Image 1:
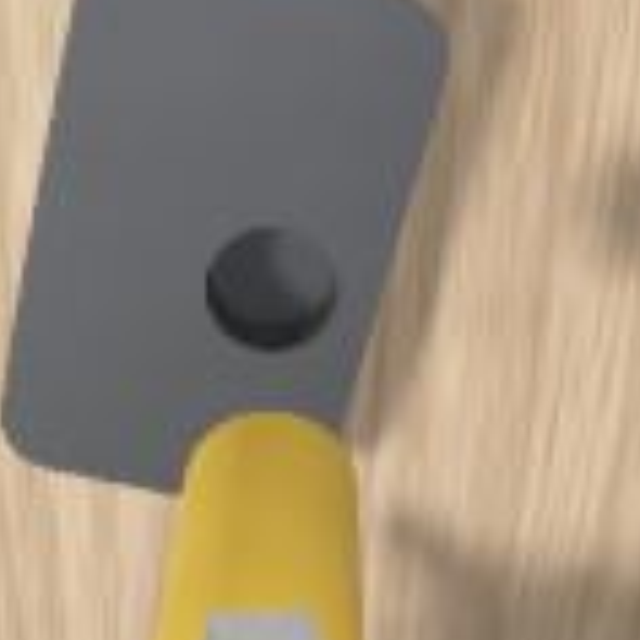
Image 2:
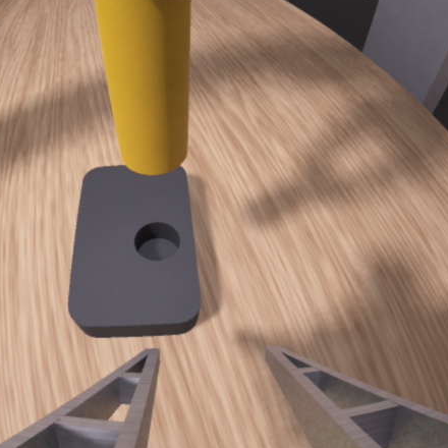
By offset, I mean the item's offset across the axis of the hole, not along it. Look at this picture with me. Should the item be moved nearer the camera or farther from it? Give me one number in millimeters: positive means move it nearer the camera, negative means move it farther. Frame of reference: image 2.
-6 mm
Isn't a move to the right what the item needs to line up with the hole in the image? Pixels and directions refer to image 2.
No
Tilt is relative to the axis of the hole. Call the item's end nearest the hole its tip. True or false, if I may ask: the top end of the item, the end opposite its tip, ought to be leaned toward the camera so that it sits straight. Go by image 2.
False
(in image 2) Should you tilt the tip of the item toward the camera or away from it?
toward
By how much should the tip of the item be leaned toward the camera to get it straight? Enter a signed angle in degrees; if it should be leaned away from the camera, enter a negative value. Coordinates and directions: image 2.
2.3°
